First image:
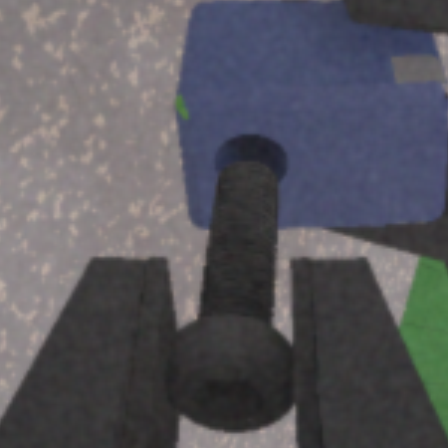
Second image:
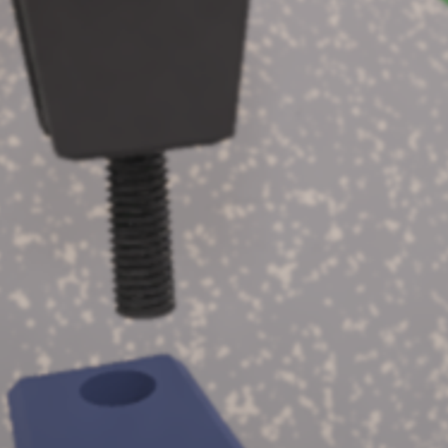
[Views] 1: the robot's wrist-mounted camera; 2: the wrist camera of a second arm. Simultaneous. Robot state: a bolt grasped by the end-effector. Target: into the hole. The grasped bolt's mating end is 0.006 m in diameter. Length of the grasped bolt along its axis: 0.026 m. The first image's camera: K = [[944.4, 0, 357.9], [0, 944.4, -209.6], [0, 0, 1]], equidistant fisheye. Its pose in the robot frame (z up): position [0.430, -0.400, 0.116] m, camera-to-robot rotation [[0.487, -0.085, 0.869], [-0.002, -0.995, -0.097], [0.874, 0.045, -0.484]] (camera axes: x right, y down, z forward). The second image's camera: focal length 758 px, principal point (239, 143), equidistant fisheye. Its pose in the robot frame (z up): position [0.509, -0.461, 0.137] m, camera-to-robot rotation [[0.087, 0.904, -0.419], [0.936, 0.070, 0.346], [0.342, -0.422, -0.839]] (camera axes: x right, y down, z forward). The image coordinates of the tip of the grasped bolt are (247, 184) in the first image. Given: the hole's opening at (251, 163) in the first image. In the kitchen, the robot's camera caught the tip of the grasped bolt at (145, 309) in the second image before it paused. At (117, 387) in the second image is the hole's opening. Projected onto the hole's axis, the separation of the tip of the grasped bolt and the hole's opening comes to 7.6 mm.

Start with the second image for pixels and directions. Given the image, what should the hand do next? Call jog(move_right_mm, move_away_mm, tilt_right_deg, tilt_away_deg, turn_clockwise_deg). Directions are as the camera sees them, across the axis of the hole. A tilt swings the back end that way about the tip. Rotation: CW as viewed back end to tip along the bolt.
jog(-3.5, -0.6, -2, -2, 0)
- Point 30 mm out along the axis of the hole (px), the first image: (246, 396)
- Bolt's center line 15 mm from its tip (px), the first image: (237, 295)
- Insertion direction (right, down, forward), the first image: [-0.08, -0.27, 0.96]
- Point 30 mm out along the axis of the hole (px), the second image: (85, 73)
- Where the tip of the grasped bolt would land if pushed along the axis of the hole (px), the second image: (153, 381)
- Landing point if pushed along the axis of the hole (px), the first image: (249, 136)
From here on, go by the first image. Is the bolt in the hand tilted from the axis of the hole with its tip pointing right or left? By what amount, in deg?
2° right
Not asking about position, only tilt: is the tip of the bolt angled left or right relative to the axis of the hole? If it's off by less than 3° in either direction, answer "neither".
neither
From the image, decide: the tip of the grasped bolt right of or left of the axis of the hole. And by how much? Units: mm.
0.3 mm left
